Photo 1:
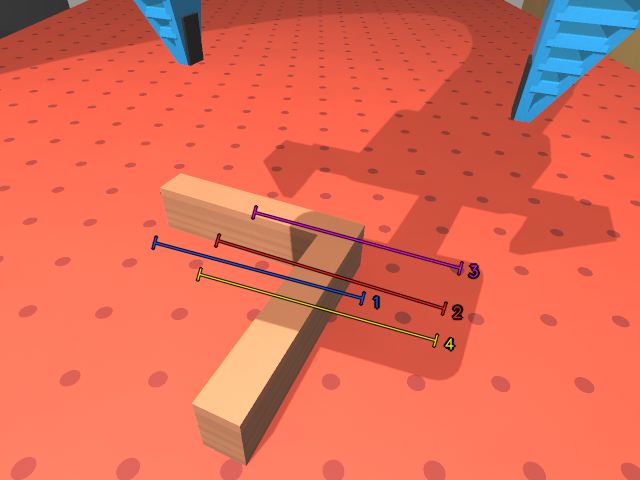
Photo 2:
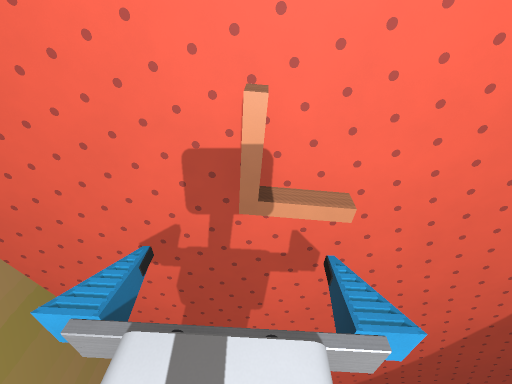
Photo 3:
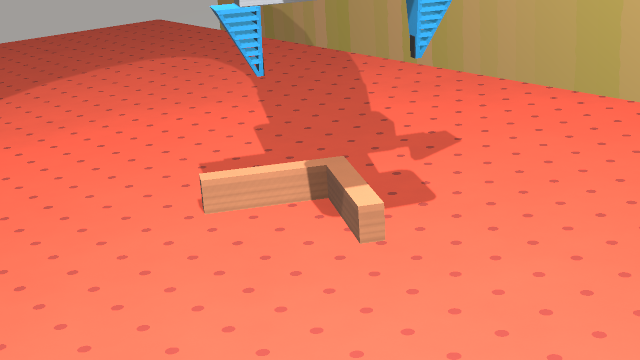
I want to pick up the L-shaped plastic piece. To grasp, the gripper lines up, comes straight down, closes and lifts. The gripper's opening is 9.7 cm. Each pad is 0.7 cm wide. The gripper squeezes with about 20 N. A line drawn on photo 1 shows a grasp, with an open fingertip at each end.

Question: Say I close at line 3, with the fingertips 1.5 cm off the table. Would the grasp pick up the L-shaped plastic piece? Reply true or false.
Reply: false

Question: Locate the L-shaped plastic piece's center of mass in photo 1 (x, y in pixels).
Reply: (270, 267)
